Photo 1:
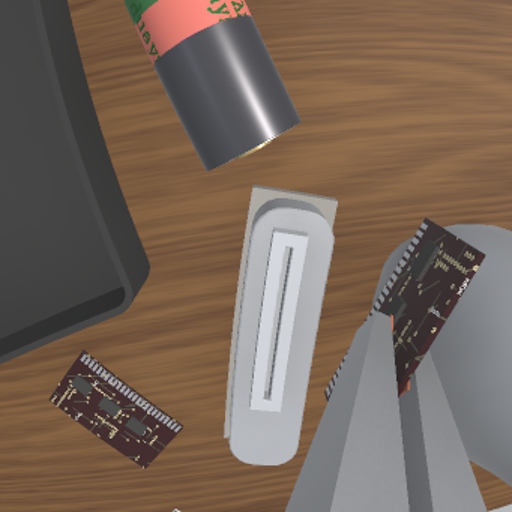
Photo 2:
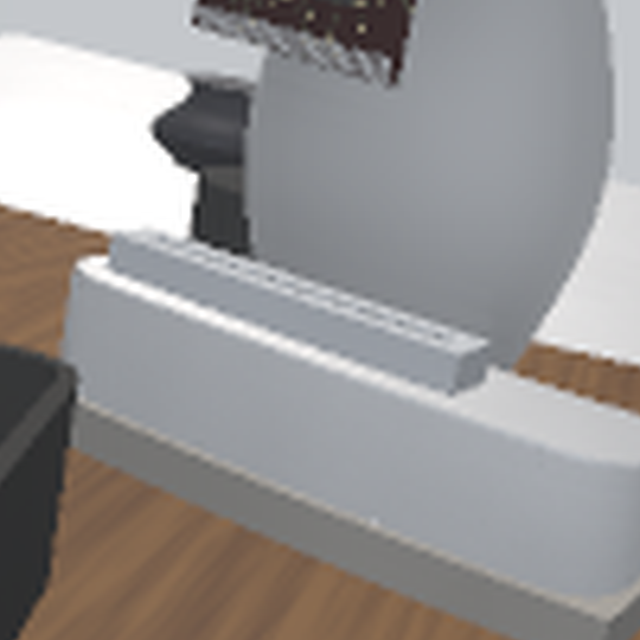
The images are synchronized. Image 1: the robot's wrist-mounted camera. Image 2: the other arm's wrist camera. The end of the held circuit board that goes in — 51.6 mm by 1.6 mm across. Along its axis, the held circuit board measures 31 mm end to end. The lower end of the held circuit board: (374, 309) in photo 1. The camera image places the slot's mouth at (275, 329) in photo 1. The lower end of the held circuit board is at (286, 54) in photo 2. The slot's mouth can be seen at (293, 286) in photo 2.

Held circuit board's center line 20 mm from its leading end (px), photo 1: (397, 344)
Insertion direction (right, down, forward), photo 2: [-0.19, 0.98, 0.09]
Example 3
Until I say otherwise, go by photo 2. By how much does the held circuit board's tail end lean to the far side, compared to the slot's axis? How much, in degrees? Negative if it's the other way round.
+0.5
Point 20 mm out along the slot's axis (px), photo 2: (319, 151)
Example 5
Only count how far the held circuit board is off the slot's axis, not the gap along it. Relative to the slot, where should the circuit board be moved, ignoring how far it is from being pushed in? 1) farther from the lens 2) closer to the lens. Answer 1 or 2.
2
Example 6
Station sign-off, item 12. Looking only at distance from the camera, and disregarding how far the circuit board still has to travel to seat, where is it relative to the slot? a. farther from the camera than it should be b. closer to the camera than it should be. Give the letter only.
a
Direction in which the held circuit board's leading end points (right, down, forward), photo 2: [-0.20, 0.98, 0.08]
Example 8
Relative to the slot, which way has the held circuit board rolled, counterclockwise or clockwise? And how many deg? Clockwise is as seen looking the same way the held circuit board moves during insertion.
17.9 degrees clockwise
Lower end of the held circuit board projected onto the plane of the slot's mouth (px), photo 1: (352, 272)
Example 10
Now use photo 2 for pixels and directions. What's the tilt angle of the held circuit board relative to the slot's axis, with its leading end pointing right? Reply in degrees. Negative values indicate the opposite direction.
-0.3
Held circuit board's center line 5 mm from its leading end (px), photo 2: (292, 23)
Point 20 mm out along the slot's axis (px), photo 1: (279, 359)
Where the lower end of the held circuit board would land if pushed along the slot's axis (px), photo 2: (252, 235)
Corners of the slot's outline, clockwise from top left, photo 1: (285, 248), (292, 249), (269, 399), (263, 399)
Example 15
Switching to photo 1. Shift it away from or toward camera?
Away
